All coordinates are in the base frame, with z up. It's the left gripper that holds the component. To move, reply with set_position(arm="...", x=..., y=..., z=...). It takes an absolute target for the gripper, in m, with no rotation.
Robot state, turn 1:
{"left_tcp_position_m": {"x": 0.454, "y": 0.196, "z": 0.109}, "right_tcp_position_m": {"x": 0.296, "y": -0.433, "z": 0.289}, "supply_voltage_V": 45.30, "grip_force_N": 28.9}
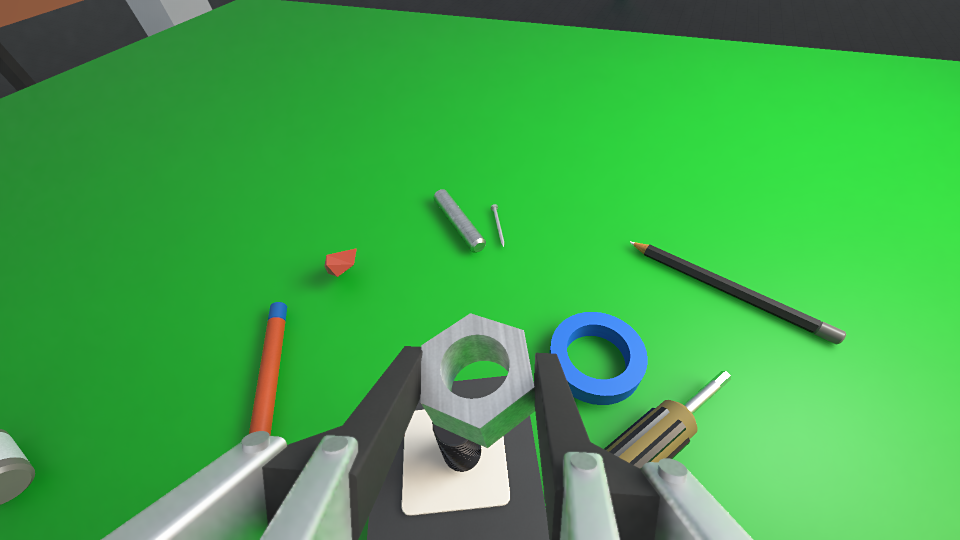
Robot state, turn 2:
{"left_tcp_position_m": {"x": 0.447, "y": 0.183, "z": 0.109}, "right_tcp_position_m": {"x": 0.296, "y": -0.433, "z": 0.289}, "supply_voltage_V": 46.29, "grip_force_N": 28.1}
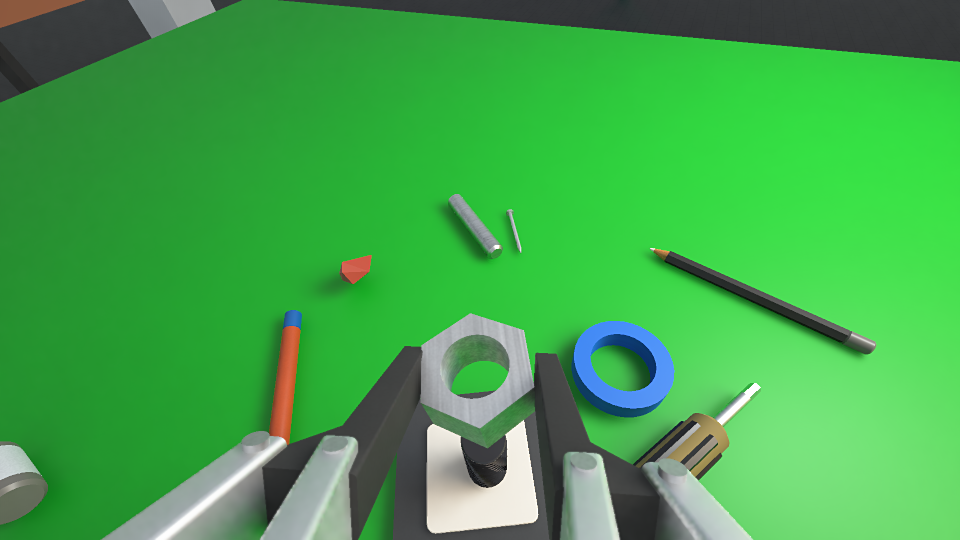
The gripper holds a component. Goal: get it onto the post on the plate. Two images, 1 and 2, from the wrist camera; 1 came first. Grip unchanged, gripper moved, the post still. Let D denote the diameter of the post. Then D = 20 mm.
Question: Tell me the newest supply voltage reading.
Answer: 46.29 V
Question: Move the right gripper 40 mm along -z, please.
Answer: set_position(arm="right", x=0.296, y=-0.433, z=0.249)
